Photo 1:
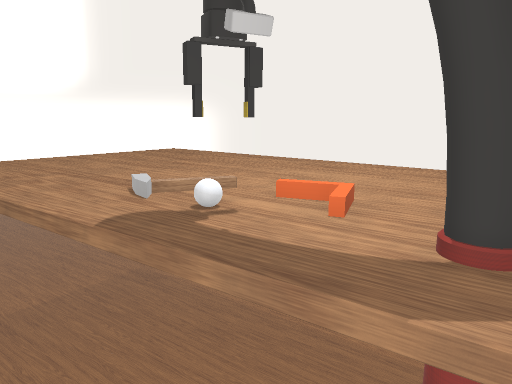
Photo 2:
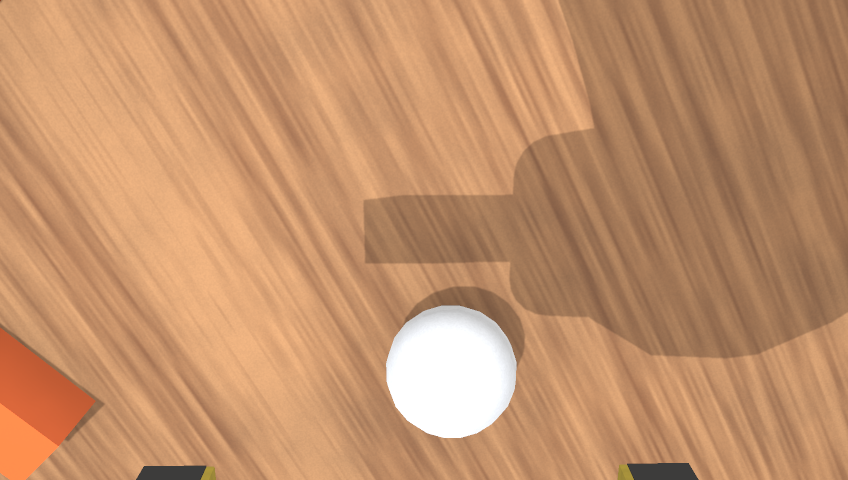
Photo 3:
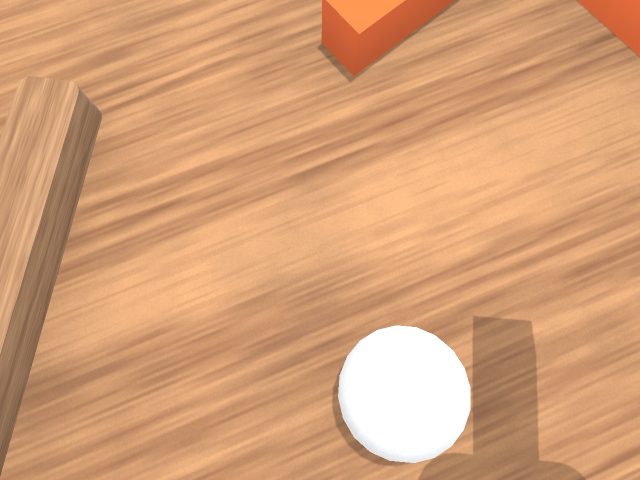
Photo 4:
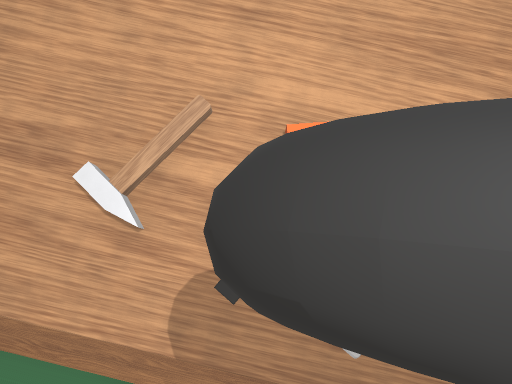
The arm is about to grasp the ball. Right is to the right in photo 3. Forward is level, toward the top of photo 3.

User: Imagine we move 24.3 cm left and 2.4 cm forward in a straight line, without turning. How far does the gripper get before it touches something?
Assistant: All the way
